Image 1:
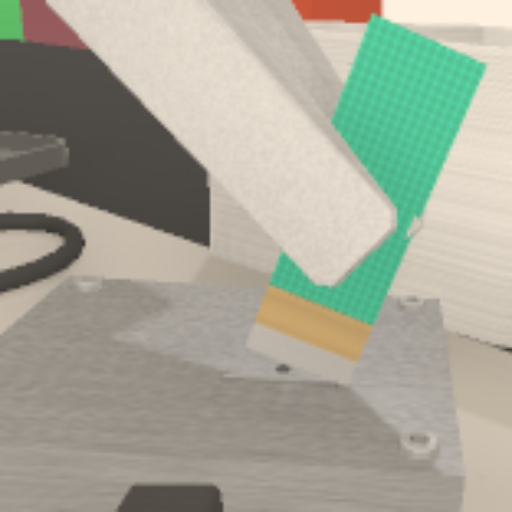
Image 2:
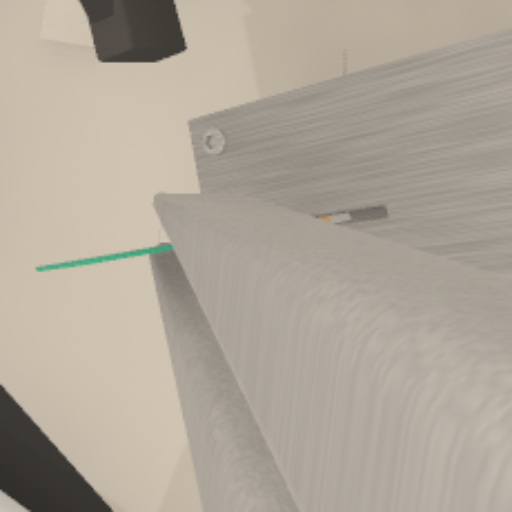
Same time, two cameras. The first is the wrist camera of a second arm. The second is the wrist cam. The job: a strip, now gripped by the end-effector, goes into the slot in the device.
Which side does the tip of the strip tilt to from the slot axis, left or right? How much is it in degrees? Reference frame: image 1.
left, 19°

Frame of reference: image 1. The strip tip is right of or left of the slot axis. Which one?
right

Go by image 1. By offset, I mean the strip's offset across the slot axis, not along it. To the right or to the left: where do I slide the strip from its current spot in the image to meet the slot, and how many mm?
To the left, 2.4 mm

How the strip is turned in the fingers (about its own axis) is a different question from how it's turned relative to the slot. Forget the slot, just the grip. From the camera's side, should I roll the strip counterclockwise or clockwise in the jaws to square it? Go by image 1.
clockwise

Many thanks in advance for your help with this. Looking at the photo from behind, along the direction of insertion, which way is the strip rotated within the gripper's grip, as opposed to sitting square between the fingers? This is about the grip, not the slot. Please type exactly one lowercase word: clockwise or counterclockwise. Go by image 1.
counterclockwise

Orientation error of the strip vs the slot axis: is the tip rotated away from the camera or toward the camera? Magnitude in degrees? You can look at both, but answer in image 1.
toward, 1°
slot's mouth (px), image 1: [279, 381]
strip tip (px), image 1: [296, 365]
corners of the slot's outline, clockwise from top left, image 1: [225, 375], [335, 382], [335, 387], [222, 380]
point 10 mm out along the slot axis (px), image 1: [280, 317]
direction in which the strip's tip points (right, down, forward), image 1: [-0.38, 0.86, 0.34]
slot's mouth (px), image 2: [336, 218]
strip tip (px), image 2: [314, 221]
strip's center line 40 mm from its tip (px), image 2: [104, 258]
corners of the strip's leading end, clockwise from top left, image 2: [282, 223], [349, 212], [351, 220], [283, 230]
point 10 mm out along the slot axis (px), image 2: [305, 220]
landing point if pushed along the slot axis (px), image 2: [323, 221]
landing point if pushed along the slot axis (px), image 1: [296, 382]
